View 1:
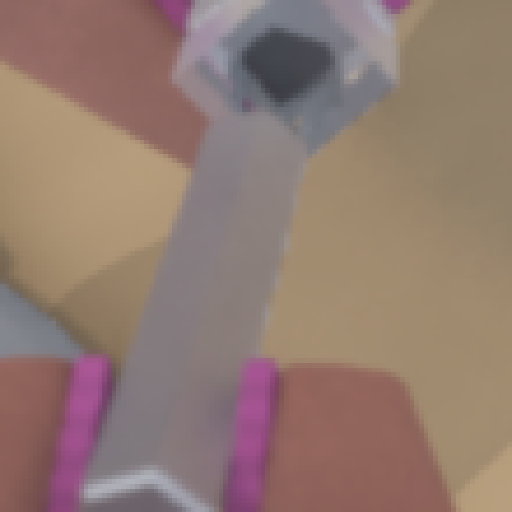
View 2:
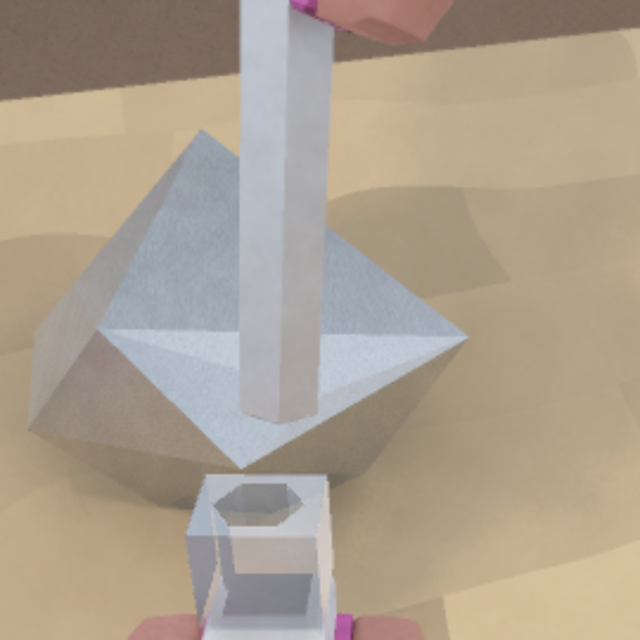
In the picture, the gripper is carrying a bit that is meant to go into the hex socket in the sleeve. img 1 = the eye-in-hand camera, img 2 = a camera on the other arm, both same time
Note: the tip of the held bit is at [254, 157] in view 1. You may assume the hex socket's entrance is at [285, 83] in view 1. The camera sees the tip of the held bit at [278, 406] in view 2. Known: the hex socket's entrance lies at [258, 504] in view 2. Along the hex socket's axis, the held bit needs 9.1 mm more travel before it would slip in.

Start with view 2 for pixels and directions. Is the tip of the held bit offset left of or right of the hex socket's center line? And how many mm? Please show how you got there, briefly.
Tip at [278, 406], hex socket at [258, 504]
Gap along the axis ≈ 9.1 mm
Pushed straight in, it lands at [287, 502]
Its miss has a component of 28.5 px right
Scale that way ≈ 11.96 px/mm
Offset = 28.5 / 11.96 = 2.4 mm
=> 2.4 mm right
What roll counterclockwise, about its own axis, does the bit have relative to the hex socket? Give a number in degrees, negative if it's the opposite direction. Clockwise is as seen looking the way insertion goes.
-22
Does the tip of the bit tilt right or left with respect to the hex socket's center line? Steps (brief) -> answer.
Tip at [278, 406]
30 mm back along its center line: [287, 4]
If it were straight, that would be at [240, 2]
The difference has a component of 46.9 px right
At about 15.25 px/mm, that's 46.9 / 15.25 = 3.1 mm
Its rear end leans asin(3.1 / 30) = 6° that way, so its tip points left
=> Left
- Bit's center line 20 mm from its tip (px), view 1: [210, 307]
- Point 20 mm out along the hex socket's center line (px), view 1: [271, 189]
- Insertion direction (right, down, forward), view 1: [-0.05, -0.36, 0.93]
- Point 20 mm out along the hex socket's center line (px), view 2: [233, 279]
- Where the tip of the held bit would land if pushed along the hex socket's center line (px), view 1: [261, 110]
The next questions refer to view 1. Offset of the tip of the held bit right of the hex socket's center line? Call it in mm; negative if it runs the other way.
-1.2
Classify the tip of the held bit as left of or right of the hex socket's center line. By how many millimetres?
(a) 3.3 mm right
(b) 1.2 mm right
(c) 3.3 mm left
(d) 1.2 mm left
d
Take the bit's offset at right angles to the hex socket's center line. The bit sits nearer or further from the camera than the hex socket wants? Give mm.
Further, 2.1 mm.
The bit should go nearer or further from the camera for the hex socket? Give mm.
Nearer, 2.1 mm.
